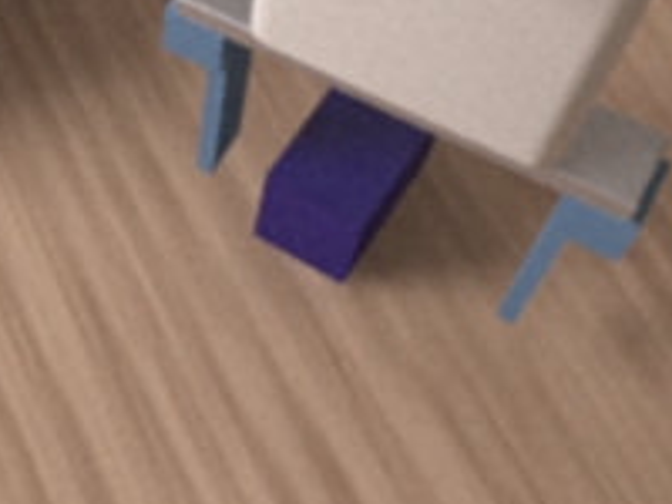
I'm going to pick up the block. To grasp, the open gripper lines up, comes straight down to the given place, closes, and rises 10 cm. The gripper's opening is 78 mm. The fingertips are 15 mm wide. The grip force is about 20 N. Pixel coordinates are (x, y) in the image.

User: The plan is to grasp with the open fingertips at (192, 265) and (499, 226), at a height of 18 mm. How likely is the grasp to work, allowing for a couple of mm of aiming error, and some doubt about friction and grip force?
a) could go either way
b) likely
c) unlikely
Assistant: c
